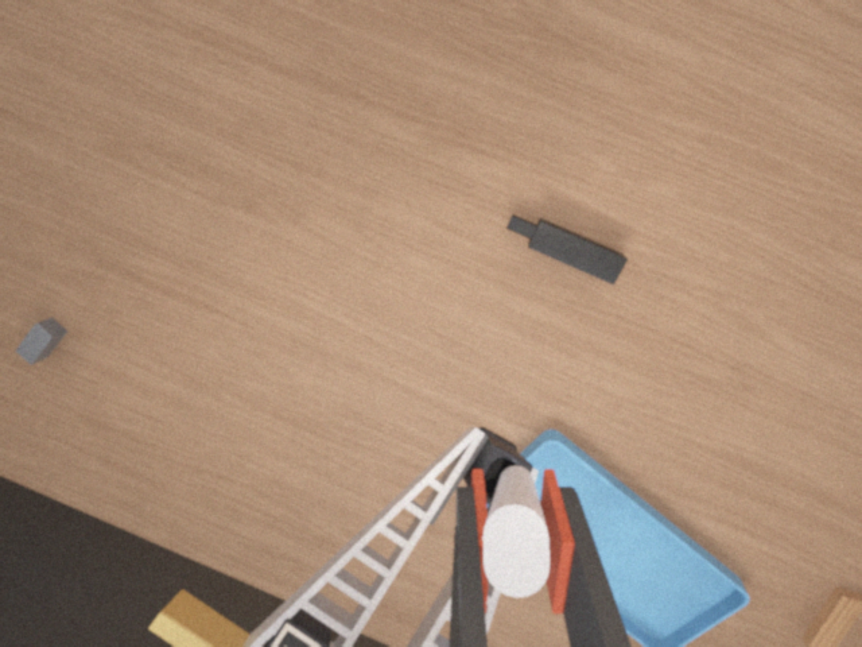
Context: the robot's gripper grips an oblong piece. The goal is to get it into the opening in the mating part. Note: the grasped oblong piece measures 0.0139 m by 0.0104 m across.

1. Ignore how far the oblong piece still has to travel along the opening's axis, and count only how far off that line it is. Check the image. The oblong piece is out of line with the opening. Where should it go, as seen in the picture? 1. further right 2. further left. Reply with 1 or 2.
2

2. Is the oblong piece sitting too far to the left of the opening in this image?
No

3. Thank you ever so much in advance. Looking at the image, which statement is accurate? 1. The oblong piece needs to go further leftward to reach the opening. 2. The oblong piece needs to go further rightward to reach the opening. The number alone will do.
1

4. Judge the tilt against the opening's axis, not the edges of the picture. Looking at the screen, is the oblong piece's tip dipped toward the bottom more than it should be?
Yes

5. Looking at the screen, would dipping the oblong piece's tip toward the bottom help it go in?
No

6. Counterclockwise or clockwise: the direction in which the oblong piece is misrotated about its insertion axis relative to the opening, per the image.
counterclockwise

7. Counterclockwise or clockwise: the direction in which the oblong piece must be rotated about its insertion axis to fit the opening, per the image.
clockwise

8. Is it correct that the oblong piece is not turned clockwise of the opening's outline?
Yes

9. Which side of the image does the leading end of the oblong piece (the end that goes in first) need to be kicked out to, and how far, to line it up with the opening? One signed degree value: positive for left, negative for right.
13°
